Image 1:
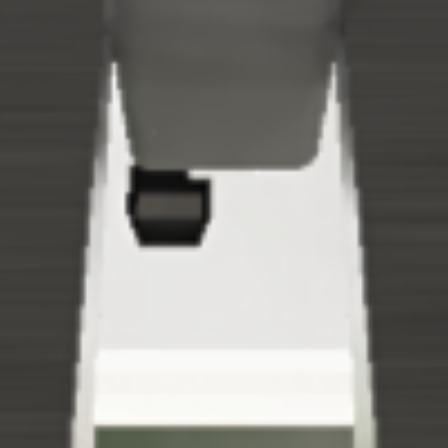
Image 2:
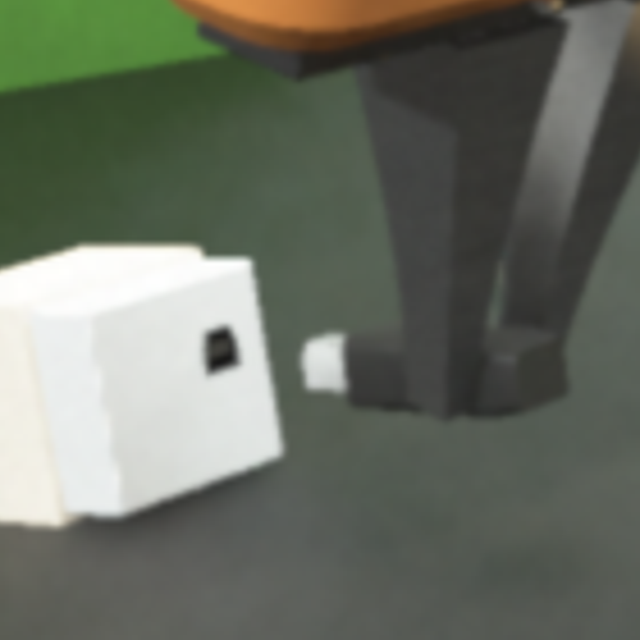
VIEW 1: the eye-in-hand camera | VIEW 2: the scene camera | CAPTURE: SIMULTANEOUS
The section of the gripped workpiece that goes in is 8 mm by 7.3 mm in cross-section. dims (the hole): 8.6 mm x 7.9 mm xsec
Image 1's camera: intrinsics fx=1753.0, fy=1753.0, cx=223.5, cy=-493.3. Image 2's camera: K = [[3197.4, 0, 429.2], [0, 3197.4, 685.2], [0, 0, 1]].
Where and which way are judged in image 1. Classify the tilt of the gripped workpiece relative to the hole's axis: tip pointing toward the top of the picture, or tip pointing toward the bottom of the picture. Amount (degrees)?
1.7° down
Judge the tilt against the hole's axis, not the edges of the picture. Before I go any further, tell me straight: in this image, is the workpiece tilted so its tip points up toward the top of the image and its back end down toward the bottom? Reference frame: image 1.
No
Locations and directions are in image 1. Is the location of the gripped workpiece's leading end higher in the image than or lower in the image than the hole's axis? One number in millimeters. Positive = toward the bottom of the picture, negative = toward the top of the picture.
-0.2
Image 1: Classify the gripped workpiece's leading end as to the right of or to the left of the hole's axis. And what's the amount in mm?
5.0 mm right
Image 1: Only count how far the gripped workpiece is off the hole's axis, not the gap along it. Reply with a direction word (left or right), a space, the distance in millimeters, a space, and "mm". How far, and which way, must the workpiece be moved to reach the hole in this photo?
left 5.0 mm
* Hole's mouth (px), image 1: [169, 204]
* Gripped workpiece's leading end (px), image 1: [223, 133]
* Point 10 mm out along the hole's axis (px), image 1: [168, 183]
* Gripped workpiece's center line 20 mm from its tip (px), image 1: [223, 62]
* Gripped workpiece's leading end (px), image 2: [319, 360]
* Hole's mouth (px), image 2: [220, 349]
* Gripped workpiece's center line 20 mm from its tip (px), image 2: [407, 366]
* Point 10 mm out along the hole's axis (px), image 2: [259, 350]
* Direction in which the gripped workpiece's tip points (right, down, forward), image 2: [-0.74, -0.11, 0.67]
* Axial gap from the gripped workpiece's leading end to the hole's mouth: 29.7 mm
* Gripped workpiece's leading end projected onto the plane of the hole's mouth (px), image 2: [200, 357]
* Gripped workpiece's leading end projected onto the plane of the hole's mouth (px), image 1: [220, 203]
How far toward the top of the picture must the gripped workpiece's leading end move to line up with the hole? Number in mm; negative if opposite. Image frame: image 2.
1.4
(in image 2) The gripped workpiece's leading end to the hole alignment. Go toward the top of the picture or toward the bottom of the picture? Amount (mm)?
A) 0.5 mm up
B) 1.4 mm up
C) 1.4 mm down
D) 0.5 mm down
B
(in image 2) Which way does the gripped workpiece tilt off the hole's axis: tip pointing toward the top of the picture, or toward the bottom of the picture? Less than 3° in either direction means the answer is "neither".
neither
